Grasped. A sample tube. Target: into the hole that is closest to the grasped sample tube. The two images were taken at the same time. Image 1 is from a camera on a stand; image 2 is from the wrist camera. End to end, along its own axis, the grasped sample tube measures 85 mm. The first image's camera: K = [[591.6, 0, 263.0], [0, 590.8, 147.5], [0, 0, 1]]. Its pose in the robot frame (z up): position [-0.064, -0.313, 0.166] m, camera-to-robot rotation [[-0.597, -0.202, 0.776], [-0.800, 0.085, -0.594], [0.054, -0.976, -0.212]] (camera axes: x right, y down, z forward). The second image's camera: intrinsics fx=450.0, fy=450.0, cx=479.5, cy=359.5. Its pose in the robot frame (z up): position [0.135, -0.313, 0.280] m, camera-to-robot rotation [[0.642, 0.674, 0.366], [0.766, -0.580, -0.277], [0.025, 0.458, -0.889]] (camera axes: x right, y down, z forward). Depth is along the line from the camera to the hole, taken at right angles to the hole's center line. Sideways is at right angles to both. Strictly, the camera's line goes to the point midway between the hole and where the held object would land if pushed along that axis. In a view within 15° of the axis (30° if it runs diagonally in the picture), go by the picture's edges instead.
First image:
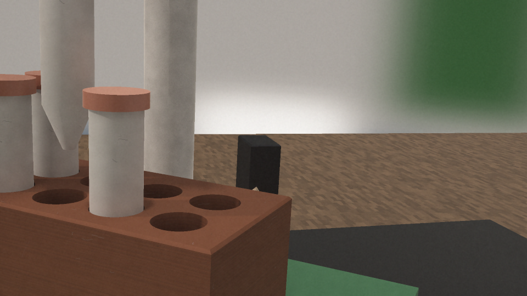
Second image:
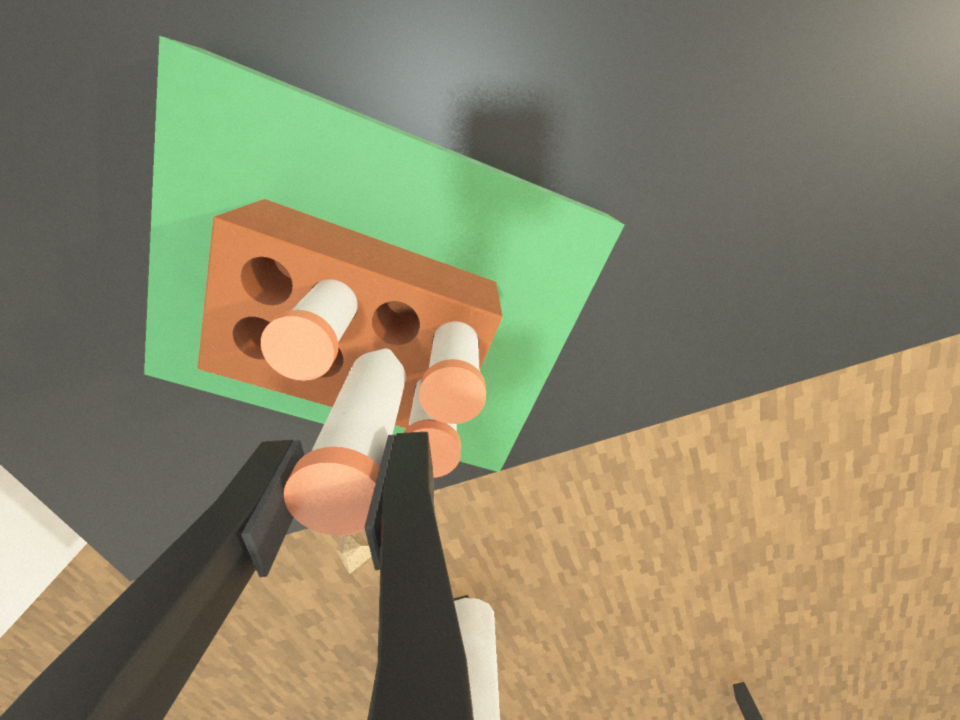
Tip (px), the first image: (69, 148)
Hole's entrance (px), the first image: (60, 196)
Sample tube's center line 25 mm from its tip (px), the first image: (68, 89)
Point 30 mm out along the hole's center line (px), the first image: (58, 125)
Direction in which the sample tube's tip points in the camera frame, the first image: [-0.05, 0.98, 0.21]
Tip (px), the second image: (386, 354)
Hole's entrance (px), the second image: (395, 323)
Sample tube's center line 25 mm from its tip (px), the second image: (375, 383)
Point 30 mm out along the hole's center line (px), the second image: (385, 352)
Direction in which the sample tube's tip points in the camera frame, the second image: [-0.03, -0.46, 0.89]
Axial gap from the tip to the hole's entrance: 19 mm
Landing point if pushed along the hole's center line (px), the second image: (392, 335)
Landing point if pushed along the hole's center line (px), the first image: (69, 192)
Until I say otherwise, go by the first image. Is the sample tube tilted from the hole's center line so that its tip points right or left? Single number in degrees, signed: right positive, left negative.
0
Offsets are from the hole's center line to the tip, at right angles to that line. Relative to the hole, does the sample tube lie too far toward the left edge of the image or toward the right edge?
It lies too far toward the right edge.
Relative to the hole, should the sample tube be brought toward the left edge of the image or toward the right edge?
It should be brought toward the left edge.
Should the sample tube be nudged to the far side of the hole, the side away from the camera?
No
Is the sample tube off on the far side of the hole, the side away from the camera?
Yes
